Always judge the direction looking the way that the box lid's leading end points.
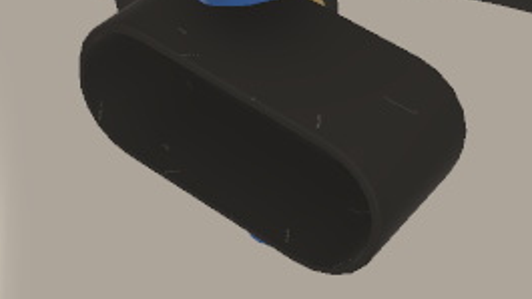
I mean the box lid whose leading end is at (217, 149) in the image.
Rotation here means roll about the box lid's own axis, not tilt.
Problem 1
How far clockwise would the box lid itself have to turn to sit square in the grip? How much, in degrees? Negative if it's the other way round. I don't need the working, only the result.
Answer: +26
